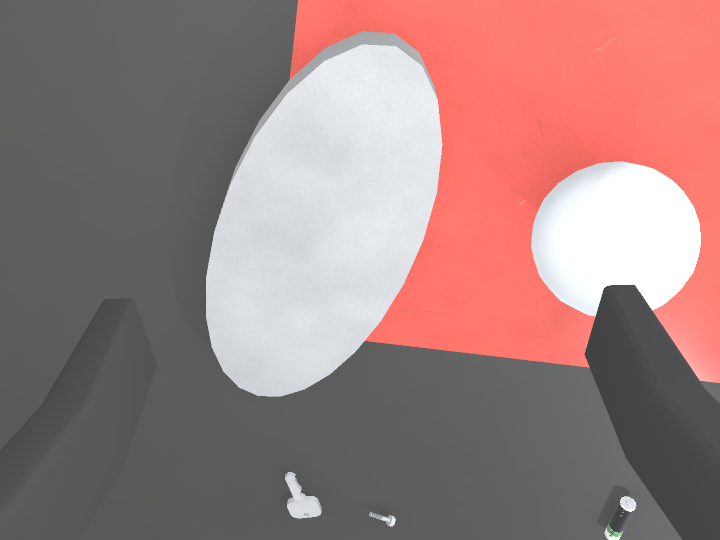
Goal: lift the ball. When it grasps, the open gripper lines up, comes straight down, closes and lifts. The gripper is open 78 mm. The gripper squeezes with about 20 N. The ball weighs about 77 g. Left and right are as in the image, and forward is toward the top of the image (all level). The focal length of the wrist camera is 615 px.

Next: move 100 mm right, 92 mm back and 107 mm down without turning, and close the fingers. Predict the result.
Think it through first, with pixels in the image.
Open fingertips: (511, 305) and (704, 300)
Their height above the table: 46 mm
Way in: clear.
The fingers overlap it by 14 mm from their tips.
They meet a corner or a slope.
That's too steep for friction to hold.
Answer: It slips out of the fingers as they lift.
